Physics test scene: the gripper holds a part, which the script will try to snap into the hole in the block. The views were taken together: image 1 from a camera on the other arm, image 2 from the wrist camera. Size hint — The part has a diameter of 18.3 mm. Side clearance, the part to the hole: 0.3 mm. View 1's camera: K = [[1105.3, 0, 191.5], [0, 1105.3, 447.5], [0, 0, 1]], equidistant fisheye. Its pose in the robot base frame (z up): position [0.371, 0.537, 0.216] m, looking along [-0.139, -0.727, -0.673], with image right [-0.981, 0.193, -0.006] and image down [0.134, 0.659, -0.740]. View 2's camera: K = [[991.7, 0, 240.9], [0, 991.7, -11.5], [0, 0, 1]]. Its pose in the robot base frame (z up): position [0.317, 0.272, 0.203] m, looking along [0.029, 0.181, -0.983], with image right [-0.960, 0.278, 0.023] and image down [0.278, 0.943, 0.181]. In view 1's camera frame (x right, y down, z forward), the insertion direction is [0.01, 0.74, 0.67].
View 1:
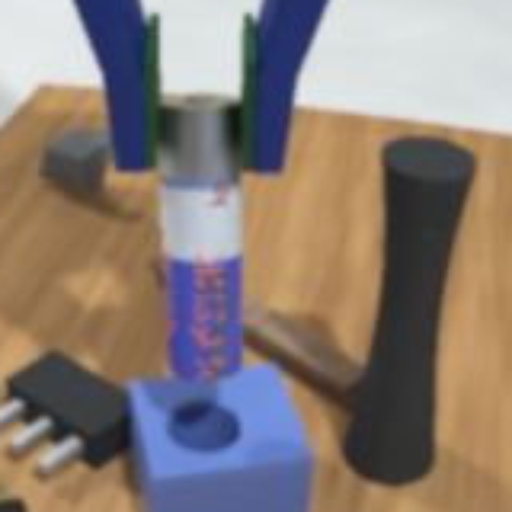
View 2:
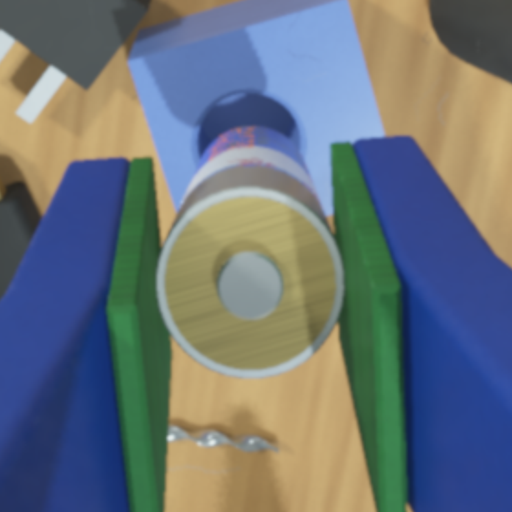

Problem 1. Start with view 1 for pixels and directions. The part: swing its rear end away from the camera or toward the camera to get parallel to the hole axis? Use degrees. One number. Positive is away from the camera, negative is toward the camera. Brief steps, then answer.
Tip at (205, 365)
50 mm back along its center line: (201, 164)
If it were straight, that would be at (205, 183)
The difference has a component of 24.3 px away from the camera
At about 2.12 px/mm, that's 24.3 / 2.12 = 11.5 mm
Its rear end leans asin(11.5 / 50) = 13° that way, so its tip points toward the camera
So: -13
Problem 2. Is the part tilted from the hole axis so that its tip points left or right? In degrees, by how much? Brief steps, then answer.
Tip at (205, 365)
50 mm back along its center line: (201, 164)
If it were straight, that would be at (205, 183)
The difference has a component of 4.5 px left
At about 4.55 px/mm, that's 4.5 / 4.55 = 1.0 mm
Its rear end leans asin(1.0 / 50) = 1° that way, so its tip points right
So: right, 1 degree
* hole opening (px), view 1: (204, 424)
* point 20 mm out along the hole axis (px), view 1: (205, 362)
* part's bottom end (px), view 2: (252, 182)
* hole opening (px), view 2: (249, 144)
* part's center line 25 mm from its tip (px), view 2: (252, 209)
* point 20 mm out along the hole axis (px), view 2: (253, 187)
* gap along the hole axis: 18.6 mm
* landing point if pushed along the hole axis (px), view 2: (249, 143)
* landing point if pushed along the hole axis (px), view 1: (205, 424)
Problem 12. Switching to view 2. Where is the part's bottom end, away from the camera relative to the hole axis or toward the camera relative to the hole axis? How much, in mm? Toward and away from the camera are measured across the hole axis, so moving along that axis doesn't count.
toward, 0.2 mm
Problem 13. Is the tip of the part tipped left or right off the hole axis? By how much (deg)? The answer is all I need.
right, 1 degree
